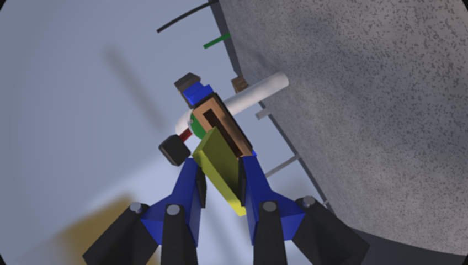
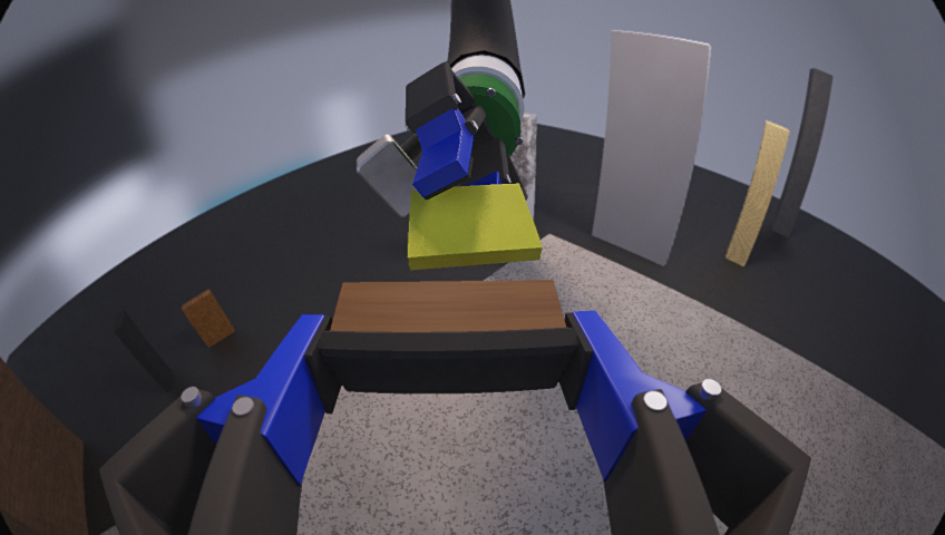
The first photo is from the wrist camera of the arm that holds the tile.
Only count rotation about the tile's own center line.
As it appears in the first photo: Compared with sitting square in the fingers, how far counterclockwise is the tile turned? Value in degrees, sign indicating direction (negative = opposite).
30

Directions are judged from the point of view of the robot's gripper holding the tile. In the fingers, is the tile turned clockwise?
No
